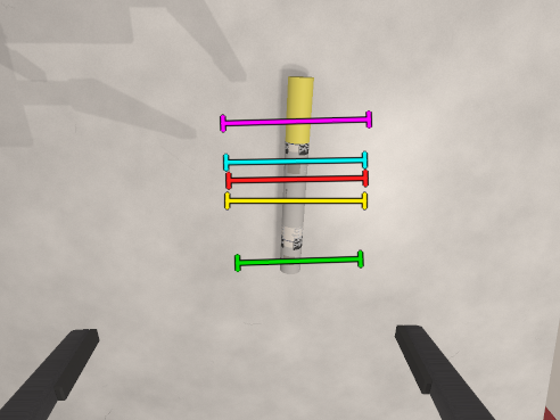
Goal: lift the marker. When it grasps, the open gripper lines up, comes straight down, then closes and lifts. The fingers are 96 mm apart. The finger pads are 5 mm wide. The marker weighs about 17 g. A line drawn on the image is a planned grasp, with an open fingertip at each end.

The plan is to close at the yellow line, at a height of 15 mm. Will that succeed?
No
